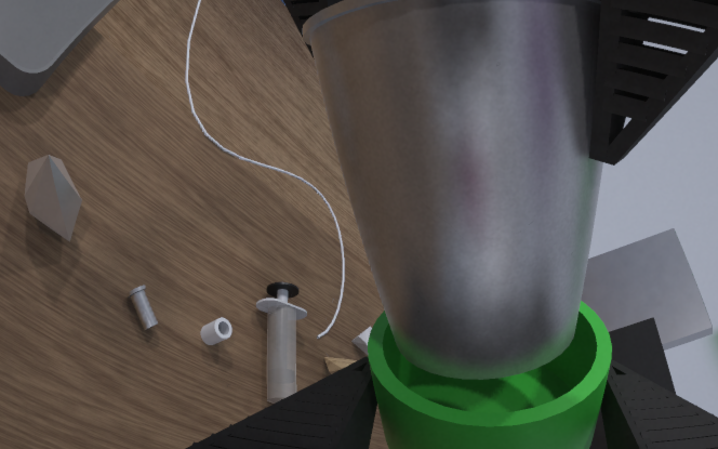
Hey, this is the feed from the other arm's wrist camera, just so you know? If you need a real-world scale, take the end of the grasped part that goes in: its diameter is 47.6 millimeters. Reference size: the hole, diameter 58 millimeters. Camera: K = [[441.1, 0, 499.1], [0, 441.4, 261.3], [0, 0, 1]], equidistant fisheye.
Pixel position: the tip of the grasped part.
(485, 326)
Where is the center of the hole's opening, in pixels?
(489, 334)
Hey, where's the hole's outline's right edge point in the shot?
(594, 334)
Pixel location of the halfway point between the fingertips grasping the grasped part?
(452, 117)
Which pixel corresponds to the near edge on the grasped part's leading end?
(483, 379)
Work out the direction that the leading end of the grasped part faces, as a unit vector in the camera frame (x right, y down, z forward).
[0.05, 0.93, 0.36]
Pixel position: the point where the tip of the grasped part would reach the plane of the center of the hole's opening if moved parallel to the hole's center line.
(484, 335)
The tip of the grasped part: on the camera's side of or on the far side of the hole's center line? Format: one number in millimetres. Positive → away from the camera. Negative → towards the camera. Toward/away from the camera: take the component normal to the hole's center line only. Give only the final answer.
-0.5
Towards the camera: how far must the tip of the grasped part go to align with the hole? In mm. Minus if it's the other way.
-0.5
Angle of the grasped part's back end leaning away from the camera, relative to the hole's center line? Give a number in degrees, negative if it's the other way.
6.2
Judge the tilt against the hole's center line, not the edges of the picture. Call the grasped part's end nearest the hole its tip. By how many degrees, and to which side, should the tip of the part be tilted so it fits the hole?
4.2° to the left
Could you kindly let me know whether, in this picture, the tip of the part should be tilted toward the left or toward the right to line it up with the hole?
The tip should be tilted toward the left.
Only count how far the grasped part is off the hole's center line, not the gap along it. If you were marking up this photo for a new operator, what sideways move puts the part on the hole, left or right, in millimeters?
Right, 1.3 mm
